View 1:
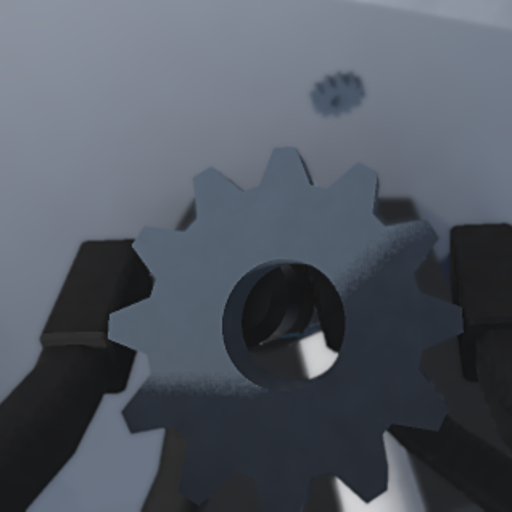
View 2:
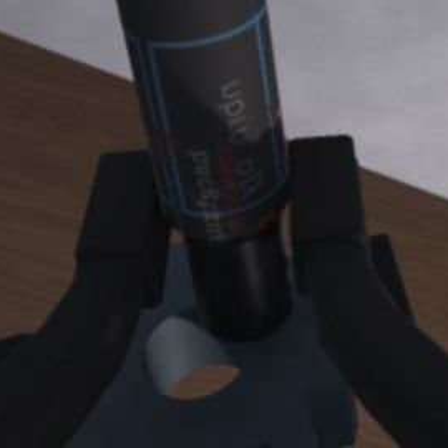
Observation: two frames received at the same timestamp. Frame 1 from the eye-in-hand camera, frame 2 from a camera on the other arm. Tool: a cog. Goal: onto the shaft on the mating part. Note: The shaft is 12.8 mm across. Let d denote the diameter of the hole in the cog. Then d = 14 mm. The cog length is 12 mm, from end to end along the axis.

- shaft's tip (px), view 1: (237, 296)
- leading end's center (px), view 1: (296, 320)
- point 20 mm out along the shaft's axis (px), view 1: (199, 295)
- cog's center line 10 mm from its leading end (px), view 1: (285, 322)
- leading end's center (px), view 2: (196, 349)
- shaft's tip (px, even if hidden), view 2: (248, 313)
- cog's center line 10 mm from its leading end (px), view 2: (208, 402)
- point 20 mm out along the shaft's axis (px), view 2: (266, 413)
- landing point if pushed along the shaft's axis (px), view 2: (196, 348)
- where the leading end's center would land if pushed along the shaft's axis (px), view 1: (296, 320)

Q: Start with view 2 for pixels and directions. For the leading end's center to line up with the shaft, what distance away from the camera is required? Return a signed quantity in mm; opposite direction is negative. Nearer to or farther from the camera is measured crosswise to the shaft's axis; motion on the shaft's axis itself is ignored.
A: +3

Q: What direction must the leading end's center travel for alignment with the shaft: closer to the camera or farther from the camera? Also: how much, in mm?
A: farther, 3 mm

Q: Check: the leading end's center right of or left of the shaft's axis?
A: left

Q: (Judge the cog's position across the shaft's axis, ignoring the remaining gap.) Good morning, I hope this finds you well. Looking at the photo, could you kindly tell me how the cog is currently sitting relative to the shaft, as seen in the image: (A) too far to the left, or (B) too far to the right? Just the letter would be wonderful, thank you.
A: A

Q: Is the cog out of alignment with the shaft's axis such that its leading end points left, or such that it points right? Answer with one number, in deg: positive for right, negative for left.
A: 0

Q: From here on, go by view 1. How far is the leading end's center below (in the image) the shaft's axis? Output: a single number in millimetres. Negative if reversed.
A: +3

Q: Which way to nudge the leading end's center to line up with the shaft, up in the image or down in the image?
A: up
